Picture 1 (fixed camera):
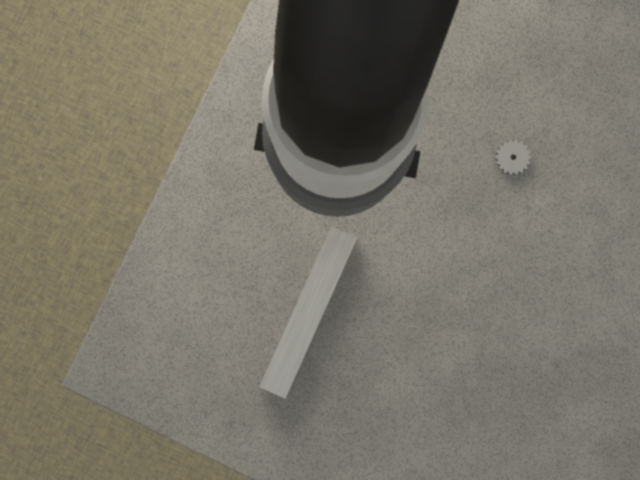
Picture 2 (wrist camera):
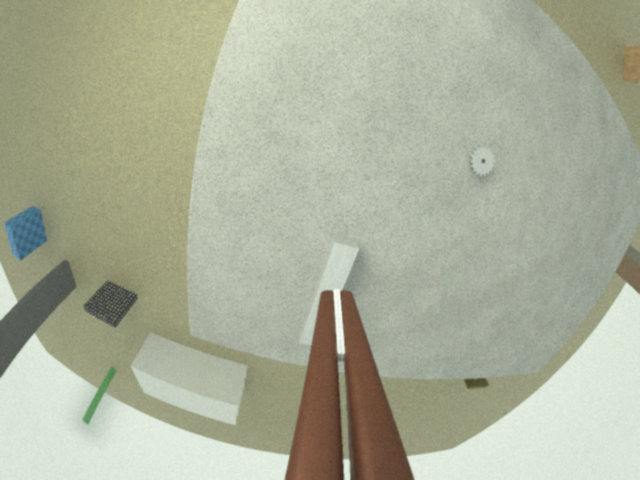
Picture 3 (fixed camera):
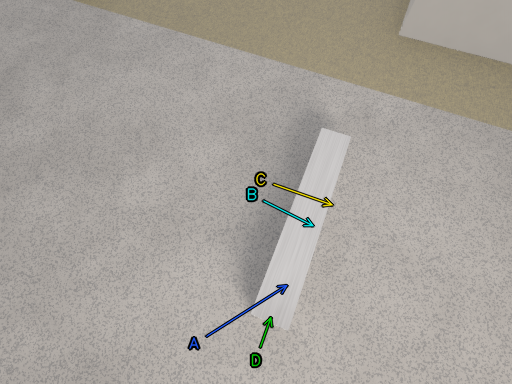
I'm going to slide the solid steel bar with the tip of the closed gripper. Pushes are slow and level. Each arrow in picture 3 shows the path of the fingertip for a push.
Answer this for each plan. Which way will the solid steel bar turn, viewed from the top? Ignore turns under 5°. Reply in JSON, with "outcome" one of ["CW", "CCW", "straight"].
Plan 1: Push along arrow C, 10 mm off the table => {"outcome": "CW"}
